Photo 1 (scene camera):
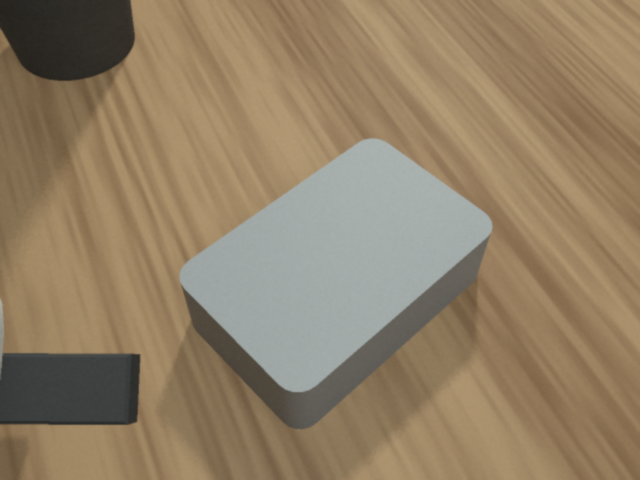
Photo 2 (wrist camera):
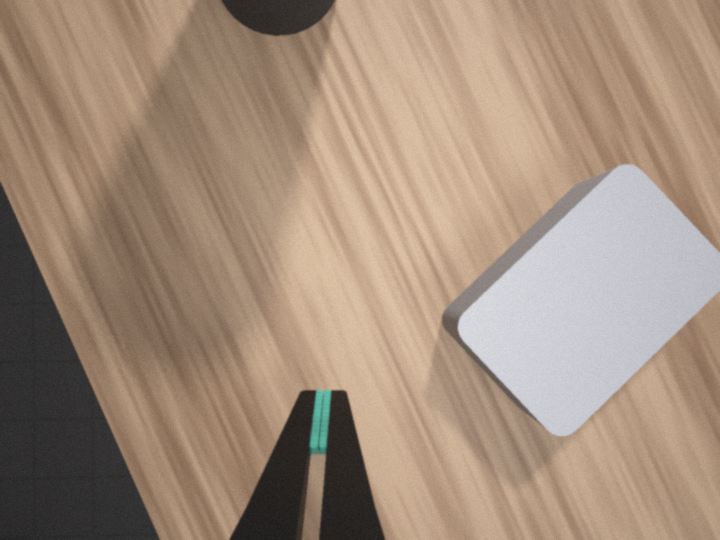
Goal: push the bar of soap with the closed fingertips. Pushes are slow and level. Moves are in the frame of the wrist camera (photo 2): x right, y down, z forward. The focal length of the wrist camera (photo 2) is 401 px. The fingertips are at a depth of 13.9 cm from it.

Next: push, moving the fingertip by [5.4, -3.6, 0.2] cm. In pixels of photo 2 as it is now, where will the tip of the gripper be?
[478, 290]

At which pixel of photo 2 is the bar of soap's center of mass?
[574, 297]

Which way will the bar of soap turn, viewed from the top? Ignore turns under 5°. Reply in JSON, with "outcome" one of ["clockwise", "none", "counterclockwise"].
{"outcome": "clockwise"}

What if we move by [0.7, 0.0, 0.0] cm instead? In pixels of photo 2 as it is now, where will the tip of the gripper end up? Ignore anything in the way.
[344, 393]
